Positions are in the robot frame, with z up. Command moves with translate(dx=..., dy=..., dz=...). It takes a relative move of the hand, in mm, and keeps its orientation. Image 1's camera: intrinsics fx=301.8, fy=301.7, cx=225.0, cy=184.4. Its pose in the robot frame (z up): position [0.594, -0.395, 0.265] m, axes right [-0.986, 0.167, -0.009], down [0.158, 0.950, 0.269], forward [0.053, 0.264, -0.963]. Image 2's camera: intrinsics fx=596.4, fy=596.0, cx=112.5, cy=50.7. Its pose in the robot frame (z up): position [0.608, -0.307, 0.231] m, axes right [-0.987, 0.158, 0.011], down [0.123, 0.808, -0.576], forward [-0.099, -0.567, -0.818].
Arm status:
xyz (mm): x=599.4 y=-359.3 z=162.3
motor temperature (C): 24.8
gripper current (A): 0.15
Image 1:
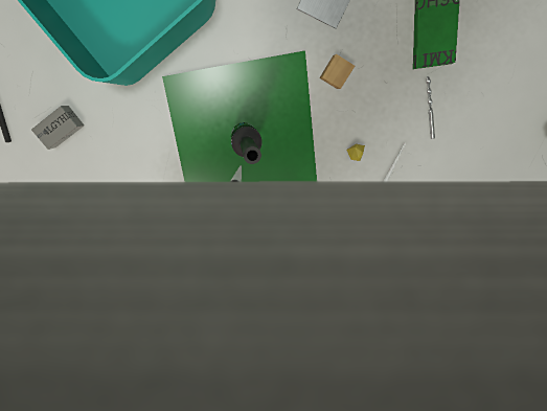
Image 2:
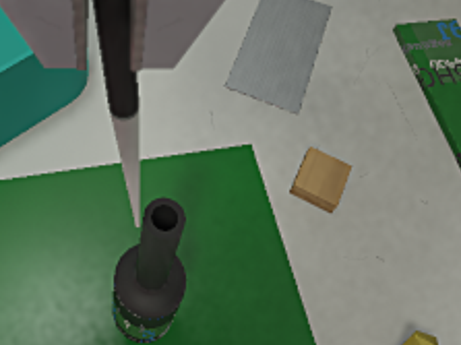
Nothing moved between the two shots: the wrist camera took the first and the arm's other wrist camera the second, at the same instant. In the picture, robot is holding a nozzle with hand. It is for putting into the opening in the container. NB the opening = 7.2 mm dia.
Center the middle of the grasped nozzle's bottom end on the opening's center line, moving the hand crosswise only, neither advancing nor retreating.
translate(dx=-8.4, dy=-3.8, dz=0.0)

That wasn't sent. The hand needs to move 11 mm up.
translate(dx=0.0, dy=0.0, dz=11.0)
